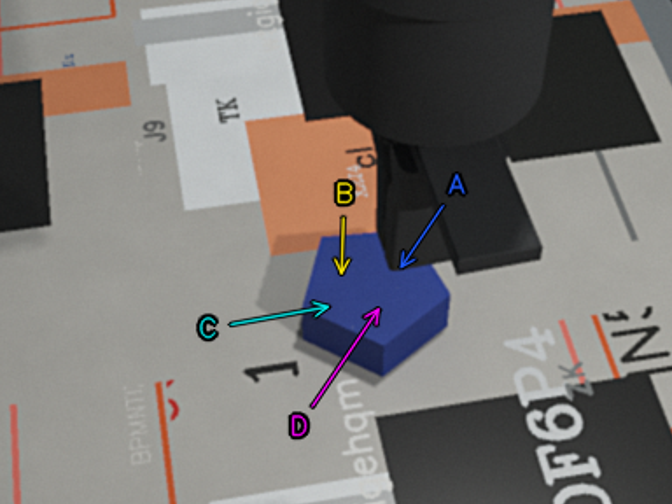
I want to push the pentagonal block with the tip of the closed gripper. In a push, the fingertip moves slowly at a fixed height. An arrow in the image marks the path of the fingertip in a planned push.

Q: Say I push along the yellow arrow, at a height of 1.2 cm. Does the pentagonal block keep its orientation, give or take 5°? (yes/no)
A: no
